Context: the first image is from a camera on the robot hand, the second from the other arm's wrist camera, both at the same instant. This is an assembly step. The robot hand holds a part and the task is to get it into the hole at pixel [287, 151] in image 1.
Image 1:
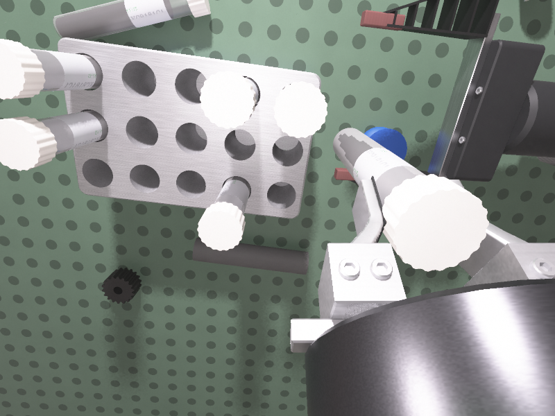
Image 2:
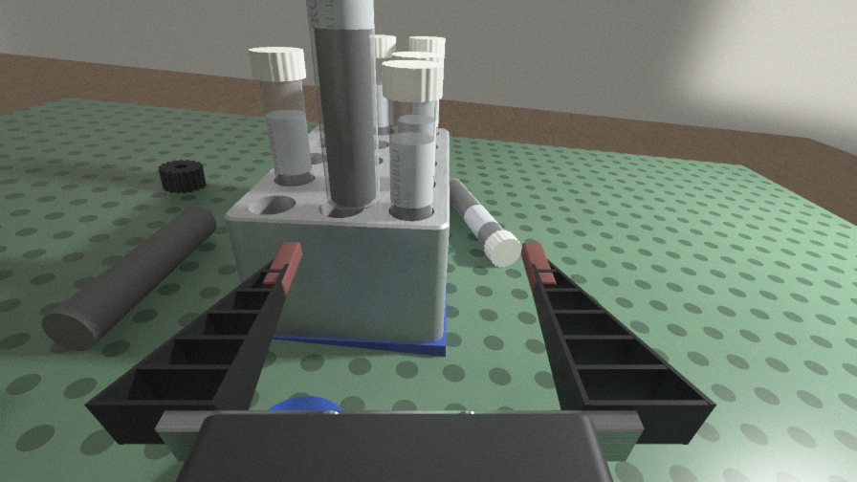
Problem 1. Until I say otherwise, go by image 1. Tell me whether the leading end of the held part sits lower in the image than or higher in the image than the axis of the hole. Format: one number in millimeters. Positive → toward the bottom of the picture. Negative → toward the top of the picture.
-10.4
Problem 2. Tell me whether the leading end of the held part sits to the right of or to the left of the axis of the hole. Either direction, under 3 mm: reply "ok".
Right
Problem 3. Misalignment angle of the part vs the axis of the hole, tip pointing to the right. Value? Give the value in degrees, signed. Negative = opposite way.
0
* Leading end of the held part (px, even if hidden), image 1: [348, 143]
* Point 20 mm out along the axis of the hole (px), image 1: [288, 157]
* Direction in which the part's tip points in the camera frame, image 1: [0.00, -0.40, 0.92]
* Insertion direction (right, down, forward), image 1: [0.00, -0.40, 0.92]
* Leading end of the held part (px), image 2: [353, 200]
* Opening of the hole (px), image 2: [341, 207]
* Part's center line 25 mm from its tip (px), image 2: [349, 139]
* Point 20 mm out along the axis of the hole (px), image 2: [338, 171]
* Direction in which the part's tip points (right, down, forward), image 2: [-0.03, 0.86, 0.50]
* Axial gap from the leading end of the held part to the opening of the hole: 22.7 mm
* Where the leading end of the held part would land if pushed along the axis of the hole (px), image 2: [357, 247]
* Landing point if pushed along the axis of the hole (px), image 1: [342, 137]
